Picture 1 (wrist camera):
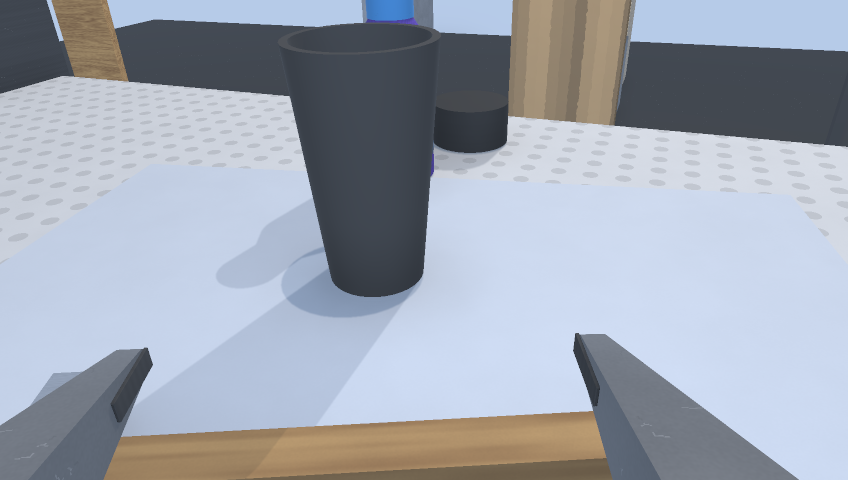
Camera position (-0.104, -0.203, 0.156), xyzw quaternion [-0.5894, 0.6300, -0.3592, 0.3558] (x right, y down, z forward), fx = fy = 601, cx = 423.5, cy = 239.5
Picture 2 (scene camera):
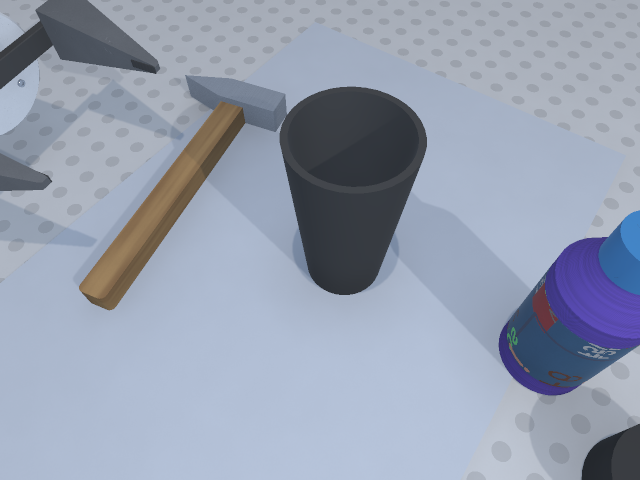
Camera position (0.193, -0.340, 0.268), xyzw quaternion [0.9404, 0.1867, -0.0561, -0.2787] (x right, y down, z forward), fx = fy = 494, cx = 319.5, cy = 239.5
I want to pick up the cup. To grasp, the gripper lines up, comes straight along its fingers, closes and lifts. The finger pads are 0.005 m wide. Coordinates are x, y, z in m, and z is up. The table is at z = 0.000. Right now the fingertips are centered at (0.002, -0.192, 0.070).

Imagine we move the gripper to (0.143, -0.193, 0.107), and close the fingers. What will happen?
It's held firmly, and lifts cleanly.

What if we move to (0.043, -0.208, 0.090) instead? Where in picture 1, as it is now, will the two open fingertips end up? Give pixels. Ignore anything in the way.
(246, 194) and (598, 183)

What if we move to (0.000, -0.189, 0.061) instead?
(142, 392) and (556, 378)

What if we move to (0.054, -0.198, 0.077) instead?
(226, 220) and (547, 210)
